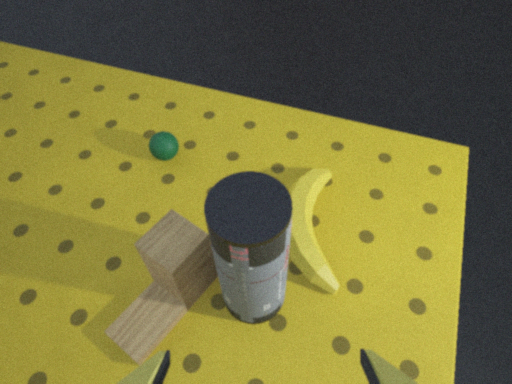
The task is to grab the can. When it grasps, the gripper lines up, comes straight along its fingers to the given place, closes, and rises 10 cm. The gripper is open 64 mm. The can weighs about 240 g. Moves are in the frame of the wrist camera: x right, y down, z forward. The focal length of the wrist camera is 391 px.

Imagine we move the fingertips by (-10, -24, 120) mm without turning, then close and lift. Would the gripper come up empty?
No
